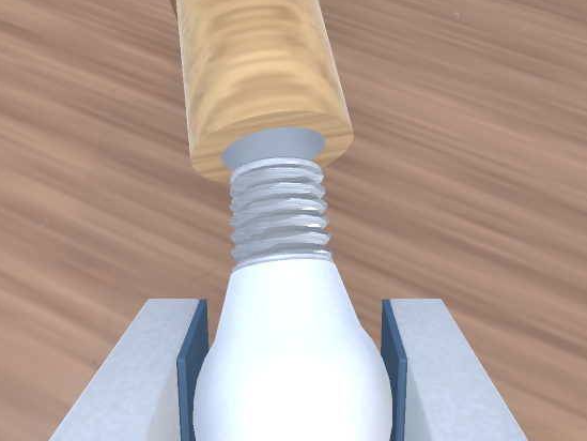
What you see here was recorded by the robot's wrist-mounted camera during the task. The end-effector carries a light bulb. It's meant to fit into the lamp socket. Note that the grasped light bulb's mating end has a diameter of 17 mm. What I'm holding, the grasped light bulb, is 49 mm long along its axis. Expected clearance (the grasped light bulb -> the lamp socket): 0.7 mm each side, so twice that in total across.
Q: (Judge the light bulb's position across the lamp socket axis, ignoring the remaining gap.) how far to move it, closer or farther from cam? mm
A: closer, 3 mm

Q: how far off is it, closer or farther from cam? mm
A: farther, 3 mm

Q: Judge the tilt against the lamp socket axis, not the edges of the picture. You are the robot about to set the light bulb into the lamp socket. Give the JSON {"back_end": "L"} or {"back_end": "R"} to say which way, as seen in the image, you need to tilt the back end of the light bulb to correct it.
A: {"back_end": "R"}

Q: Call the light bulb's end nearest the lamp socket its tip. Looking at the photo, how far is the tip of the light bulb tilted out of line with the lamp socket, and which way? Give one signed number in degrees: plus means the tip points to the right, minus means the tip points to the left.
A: 5°

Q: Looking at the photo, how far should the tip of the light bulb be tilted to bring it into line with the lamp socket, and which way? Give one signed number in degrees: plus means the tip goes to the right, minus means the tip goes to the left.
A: -5°
